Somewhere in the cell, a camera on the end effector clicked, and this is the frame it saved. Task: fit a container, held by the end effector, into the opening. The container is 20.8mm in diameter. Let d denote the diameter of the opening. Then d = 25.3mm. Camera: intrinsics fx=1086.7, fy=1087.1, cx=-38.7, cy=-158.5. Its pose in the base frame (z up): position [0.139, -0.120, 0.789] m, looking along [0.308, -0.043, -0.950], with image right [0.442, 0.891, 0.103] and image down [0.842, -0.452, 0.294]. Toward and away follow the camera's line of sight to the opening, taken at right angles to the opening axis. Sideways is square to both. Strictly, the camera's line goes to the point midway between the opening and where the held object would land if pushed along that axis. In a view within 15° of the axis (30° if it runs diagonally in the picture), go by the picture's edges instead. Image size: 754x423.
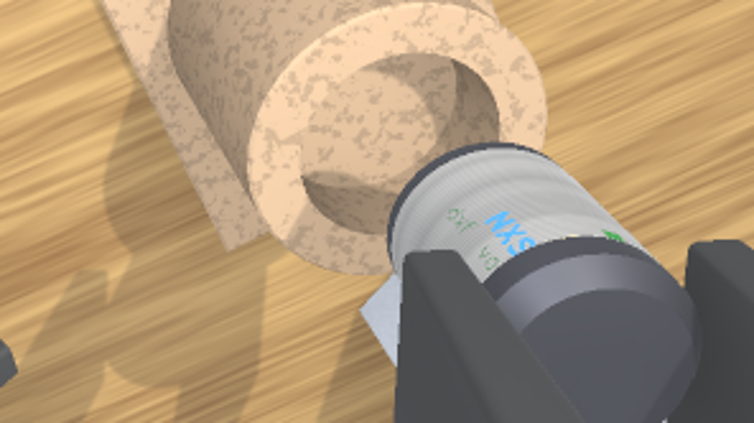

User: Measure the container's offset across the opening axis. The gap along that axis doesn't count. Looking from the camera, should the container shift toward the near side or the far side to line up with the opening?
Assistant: Near side
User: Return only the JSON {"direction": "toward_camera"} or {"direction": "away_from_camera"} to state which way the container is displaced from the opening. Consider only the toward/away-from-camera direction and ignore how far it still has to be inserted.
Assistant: {"direction": "away_from_camera"}
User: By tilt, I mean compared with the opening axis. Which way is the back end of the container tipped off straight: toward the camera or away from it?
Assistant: The back end is tipped toward the camera.
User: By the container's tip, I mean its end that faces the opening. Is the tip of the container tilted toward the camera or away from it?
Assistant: away
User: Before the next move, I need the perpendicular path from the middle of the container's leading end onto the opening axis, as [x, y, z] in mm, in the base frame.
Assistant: [-0.7, -1.2, 0.0]
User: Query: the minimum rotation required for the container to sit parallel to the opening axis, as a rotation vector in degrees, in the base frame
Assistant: [-3, 5, 0]
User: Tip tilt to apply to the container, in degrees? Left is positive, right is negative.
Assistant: +2°
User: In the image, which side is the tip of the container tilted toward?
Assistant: Right
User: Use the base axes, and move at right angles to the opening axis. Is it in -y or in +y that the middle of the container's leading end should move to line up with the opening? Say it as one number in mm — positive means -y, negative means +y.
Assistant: 1
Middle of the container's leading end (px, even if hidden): x=474, y=218
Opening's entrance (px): x=400, y=146
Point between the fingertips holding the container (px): x=565, y=344
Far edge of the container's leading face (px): x=518, y=269
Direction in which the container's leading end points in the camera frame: [-0.01, -0.24, 0.97]
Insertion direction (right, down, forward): [-0.10, -0.29, 0.95]
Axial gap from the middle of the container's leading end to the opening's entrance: 14 mm
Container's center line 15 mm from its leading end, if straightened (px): x=561, y=316
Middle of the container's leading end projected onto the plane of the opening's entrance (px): x=410, y=146
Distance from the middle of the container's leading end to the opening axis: 1 mm
